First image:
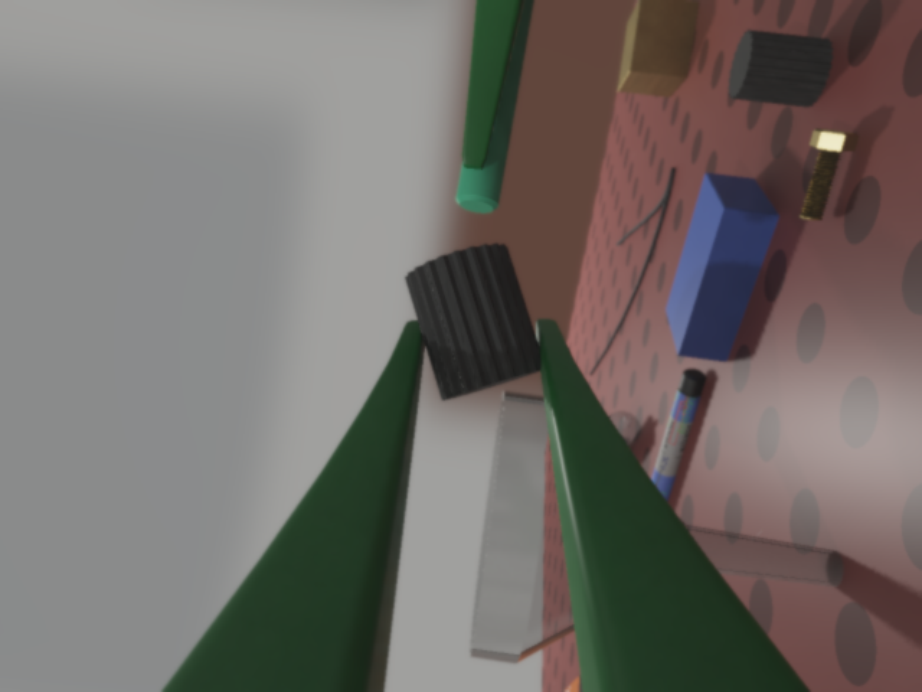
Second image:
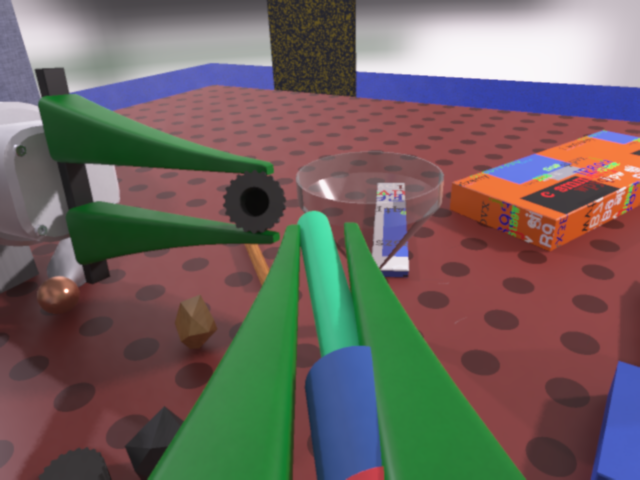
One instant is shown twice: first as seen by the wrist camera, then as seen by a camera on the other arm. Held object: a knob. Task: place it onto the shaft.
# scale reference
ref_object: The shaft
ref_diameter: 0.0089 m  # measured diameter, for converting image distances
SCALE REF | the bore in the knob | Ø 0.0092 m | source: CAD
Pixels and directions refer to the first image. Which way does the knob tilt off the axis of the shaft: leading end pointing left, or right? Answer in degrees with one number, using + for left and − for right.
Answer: 27.0

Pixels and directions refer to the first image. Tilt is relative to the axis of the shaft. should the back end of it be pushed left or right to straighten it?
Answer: left

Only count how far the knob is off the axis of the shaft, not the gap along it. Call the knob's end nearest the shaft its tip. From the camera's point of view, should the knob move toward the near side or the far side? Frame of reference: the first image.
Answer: Toward the far side.

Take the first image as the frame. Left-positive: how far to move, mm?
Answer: -1.9 mm

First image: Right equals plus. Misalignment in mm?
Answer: -1.9 mm
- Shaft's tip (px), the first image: [476, 206]
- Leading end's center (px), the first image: [456, 263]
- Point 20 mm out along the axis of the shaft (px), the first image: [459, 301]
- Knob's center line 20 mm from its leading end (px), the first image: [489, 369]
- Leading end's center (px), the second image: [254, 201]
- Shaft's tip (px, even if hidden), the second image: [312, 223]
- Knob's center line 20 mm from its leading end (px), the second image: [258, 203]
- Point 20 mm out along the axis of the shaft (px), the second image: [305, 194]
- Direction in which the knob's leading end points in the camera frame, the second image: [0.06, 0.05, -1.00]
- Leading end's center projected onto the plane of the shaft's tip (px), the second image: [254, 226]
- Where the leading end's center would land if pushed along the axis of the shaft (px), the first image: [471, 177]
